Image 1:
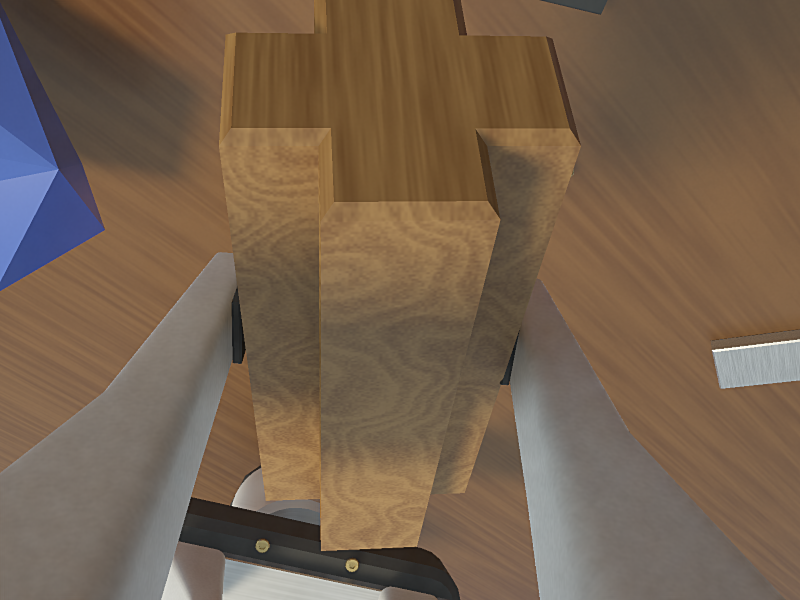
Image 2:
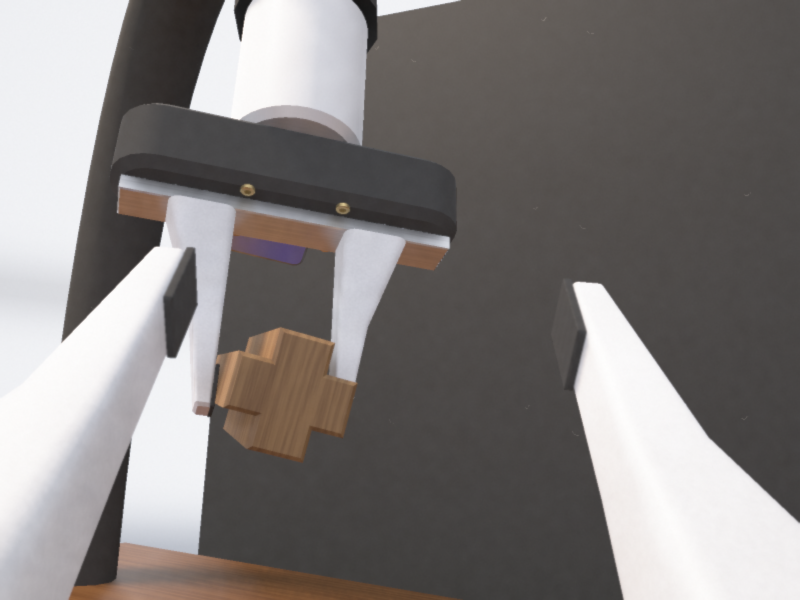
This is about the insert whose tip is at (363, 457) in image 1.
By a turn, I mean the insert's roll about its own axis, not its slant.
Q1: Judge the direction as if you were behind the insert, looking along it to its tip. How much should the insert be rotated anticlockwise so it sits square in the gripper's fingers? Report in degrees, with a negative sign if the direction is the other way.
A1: -7
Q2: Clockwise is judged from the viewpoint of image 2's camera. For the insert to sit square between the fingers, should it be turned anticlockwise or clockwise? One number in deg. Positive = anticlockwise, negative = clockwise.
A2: 7
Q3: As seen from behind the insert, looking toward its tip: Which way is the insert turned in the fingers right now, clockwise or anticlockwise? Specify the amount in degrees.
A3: 7° anticlockwise
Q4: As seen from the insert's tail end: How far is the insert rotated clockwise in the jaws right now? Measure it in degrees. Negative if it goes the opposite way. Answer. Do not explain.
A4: -7
